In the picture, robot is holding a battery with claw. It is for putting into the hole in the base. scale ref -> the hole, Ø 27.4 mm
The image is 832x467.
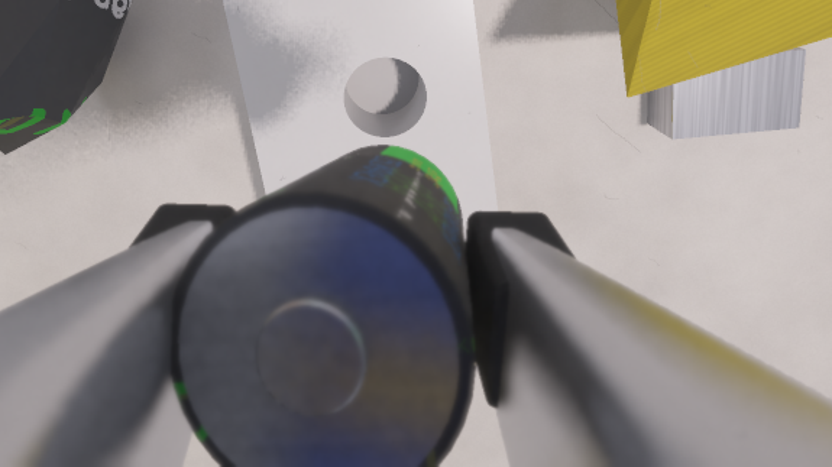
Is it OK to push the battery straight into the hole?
No. Tilt the battery's tail end 7.1° right and 17.2° away from the camera, pivoting on its tip. Shift the battery 3.9 mm right and 5.5 mm away from the camera. Then guide it straight in.
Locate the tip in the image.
(384, 222)
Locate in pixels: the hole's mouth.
(385, 98)
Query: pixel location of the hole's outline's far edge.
(390, 136)
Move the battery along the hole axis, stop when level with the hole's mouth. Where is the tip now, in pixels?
(371, 83)
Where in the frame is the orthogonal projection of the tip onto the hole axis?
(410, 248)
